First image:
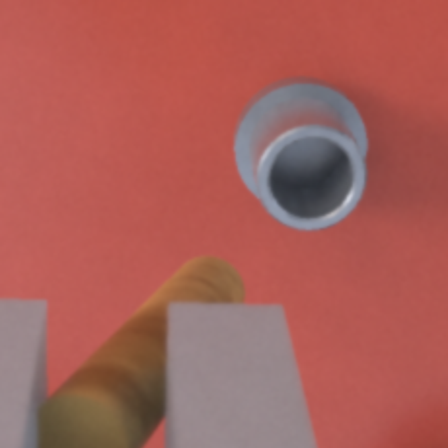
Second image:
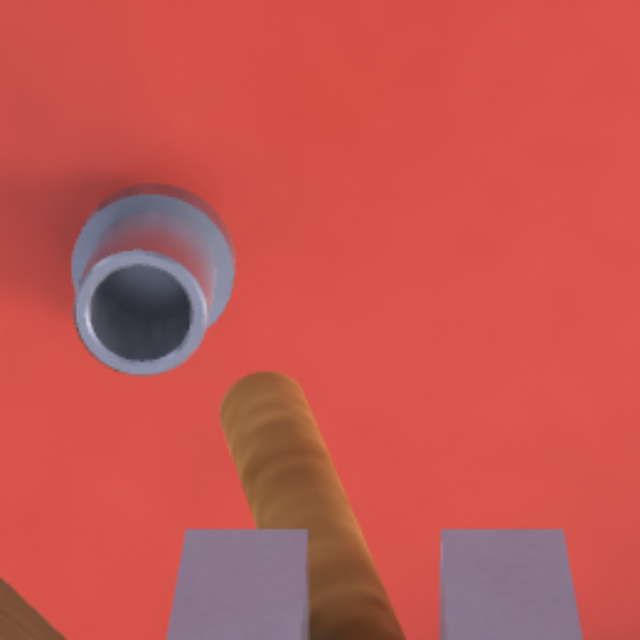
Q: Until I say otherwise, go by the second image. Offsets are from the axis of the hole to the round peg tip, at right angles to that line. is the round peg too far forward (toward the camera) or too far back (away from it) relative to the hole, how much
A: too far forward, 6.1 mm
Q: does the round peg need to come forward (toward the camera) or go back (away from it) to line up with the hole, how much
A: back, 6.1 mm
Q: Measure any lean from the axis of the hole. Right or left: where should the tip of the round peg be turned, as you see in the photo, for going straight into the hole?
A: right
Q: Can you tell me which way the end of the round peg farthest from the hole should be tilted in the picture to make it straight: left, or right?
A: Left
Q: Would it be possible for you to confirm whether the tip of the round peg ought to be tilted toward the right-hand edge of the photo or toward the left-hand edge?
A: It ought to be tilted toward the right-hand edge.
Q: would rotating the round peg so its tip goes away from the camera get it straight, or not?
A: yes
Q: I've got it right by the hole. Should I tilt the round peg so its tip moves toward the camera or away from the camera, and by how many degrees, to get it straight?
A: Tip away from the camera, 6°
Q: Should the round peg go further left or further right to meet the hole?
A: left
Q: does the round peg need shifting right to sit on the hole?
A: no
